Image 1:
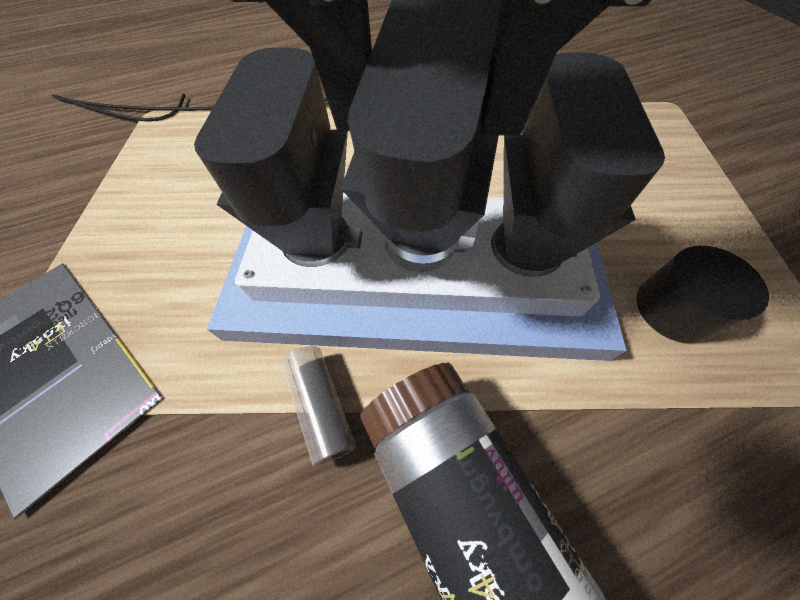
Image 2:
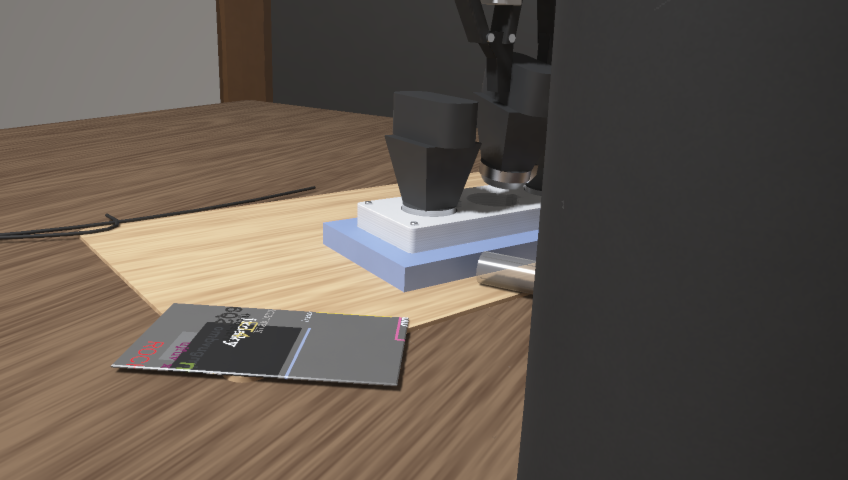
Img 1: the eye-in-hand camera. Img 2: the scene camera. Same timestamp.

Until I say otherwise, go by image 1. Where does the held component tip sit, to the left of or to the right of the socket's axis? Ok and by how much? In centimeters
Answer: right, 0.10 cm

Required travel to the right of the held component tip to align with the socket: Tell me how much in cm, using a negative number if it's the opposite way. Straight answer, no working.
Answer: -0.10

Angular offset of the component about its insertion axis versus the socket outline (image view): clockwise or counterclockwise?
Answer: clockwise

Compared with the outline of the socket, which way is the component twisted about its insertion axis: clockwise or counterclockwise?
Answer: It's twisted clockwise.

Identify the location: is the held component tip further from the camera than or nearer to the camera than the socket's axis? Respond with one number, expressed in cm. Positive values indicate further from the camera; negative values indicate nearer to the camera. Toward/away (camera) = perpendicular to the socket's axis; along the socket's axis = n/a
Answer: -0.64

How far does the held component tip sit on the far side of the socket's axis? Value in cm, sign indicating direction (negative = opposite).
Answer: -0.64

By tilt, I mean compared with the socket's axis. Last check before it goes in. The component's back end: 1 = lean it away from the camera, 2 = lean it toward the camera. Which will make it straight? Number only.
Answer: 1

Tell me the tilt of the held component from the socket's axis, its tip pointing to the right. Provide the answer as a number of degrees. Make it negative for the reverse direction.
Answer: 0
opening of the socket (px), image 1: (420, 242)
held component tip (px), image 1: (422, 235)
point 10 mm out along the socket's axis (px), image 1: (421, 227)
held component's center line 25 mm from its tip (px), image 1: (424, 197)
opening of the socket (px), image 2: (492, 199)
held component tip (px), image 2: (502, 182)
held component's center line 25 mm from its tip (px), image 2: (510, 142)
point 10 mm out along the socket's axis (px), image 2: (494, 183)
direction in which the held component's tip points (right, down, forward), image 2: [-0.13, 0.90, 0.42]
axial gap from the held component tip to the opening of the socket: 1.24 cm
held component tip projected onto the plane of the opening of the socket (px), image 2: (501, 201)
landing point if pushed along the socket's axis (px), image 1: (422, 253)
